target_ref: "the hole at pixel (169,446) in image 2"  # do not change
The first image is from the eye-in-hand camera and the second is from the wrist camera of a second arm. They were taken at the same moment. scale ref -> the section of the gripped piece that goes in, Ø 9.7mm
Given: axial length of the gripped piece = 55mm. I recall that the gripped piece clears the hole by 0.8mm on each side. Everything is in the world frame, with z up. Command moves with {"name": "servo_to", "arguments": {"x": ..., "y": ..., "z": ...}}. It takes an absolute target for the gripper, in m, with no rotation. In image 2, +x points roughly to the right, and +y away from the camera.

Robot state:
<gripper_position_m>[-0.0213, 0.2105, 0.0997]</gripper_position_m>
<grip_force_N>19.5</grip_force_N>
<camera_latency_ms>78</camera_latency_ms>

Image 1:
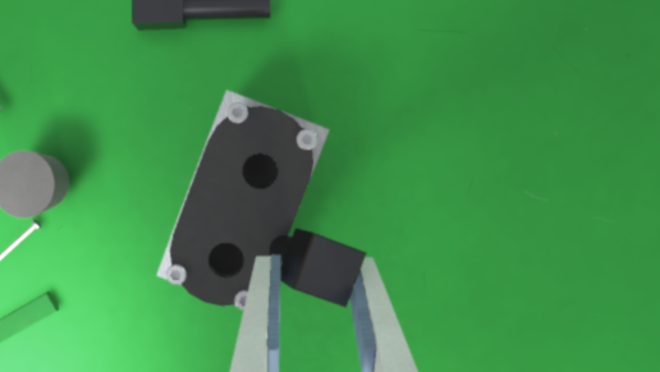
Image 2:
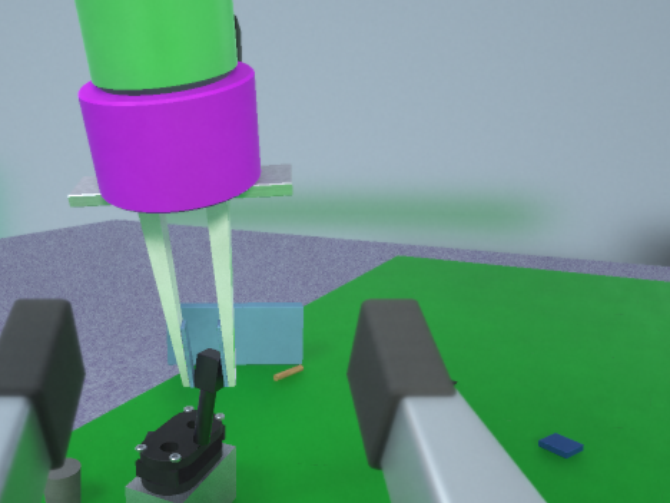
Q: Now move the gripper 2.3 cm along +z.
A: {"name": "servo_to", "arguments": {"x": -0.0213, "y": 0.2105, "z": 0.1227}}
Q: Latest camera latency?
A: 78 ms
